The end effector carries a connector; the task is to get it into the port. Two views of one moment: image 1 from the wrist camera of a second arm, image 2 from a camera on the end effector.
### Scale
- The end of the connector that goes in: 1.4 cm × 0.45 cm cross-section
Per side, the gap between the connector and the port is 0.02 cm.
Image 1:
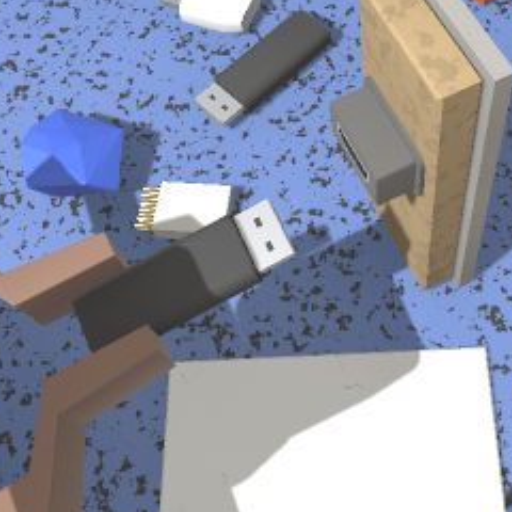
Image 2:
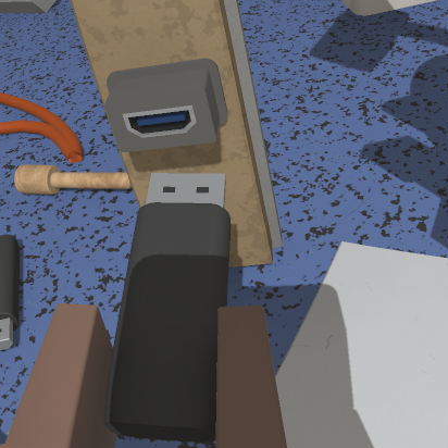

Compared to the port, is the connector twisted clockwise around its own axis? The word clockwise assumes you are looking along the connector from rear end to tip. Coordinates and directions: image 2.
yes

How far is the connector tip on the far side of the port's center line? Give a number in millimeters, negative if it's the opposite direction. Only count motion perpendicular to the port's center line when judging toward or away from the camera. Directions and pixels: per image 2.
-3.9

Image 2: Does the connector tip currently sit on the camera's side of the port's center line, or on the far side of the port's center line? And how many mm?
camera's side, 3.9 mm

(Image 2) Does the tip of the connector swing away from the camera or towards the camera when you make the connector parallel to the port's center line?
away

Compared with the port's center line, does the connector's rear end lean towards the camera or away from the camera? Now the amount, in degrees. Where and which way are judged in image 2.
away, 10°

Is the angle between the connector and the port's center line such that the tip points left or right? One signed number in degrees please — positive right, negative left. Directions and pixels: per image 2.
-3

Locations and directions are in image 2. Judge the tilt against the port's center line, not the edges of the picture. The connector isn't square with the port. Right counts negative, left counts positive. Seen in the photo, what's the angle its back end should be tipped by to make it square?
3°
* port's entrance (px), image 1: (353, 154)
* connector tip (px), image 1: (283, 227)
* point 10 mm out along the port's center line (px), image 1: (314, 172)
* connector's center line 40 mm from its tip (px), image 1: (124, 312)
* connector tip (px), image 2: (189, 180)
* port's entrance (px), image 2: (160, 122)
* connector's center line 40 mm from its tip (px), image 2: (166, 380)
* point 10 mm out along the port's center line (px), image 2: (153, 148)
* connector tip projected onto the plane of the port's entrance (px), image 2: (200, 117)
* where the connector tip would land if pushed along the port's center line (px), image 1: (371, 185)
